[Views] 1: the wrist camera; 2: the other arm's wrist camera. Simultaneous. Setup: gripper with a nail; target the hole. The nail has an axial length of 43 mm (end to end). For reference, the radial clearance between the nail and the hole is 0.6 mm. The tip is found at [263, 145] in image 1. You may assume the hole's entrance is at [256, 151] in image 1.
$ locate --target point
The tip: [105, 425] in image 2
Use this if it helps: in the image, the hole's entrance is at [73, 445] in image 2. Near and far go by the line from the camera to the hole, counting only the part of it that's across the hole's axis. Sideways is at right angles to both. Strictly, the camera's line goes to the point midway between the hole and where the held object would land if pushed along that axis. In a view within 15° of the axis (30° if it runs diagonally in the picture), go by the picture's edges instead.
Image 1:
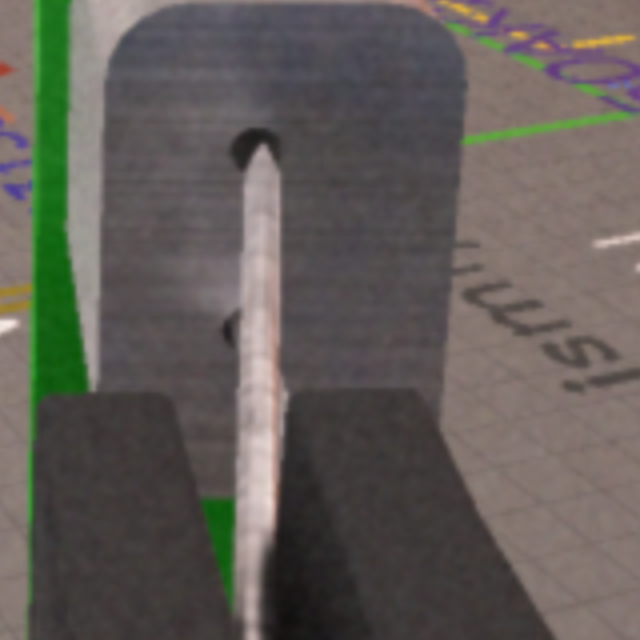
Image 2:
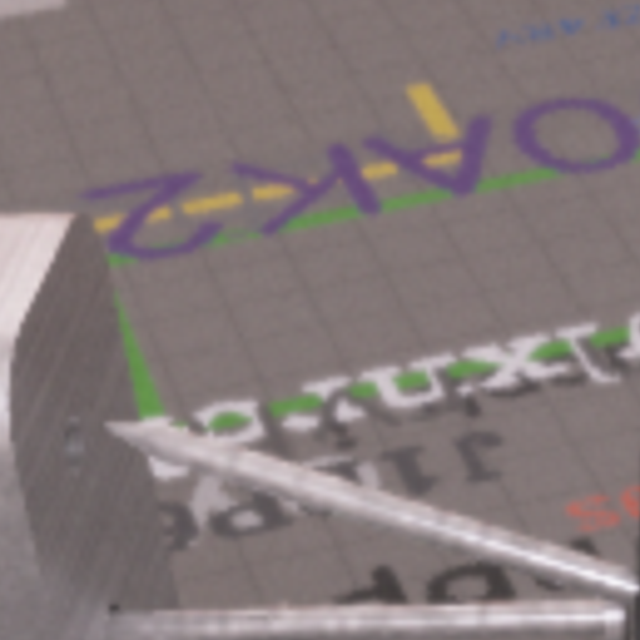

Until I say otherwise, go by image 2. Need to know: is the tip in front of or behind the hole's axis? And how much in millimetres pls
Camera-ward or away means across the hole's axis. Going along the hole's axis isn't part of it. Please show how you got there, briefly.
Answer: Image 2: tip at [105, 425], hole at [73, 445]
Image 1: tip at [263, 145], hole at [256, 151]
Let g be the gap along the axis, d the offset away from image 2's camera, and s the offset downward in image 2
s ≈ -1.0 mm
In image 2 it looks 1.7 mm out along the axis: 0.96 g + 0.28 d = 1.7
In image 1 it looks -0.2 mm out along the axis: 0.4 g + 0.74 d + 0.53 s = -0.2
Solving: g = 1.9 mm, d = -0.6 mm
Final answer: In front, 0.6 mm

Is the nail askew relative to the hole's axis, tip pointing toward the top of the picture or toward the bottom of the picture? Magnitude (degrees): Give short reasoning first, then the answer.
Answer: Tip at [105, 425]
20 mm back along its center line: [466, 537]
If it were straight, that would be at [480, 415]
The difference has a component of 120.8 px toward the bottom of the picture
At about 18.78 px/mm, that's 120.8 / 18.78 = 6.4 mm
Its tail end leans asin(6.4 / 20) = 19° that way, so its tip points toward the top of the picture
Final answer: Up, 19 degrees
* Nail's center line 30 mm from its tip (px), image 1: [256, 544]
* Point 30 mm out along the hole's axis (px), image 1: [362, 401]
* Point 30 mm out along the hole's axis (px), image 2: [634, 431]
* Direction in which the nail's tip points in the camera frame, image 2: [-0.95, -0.30, -0.04]
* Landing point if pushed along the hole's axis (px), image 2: [69, 425]
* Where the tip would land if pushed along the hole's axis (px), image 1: [257, 133]

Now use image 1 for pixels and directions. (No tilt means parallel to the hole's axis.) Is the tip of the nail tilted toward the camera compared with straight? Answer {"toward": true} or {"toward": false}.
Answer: {"toward": true}

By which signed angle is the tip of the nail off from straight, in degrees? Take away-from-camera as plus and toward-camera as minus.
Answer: -12°
